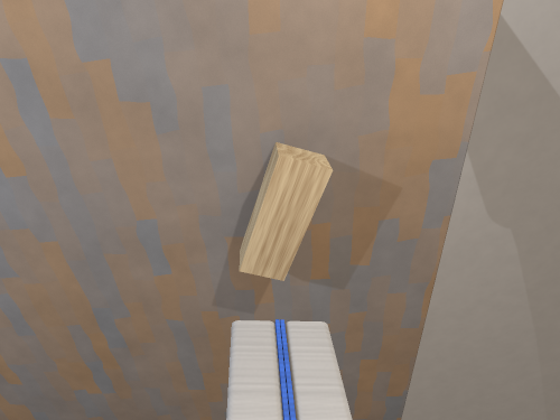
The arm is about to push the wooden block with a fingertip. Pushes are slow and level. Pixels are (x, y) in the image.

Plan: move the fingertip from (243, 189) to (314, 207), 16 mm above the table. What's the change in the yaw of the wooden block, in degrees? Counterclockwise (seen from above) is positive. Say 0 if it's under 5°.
-50
